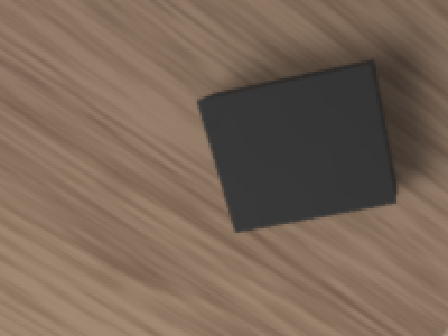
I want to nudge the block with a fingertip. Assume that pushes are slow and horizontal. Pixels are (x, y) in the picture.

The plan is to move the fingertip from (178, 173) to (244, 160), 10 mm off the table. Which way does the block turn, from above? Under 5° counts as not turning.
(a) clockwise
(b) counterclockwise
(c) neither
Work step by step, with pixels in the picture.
In the picture, it goes mostly right.
The center of mass is at (303, 147).
The push's line passes through the center of mass.
Pushing right, through the center of mass, slides it with almost no turn.
Answer: c
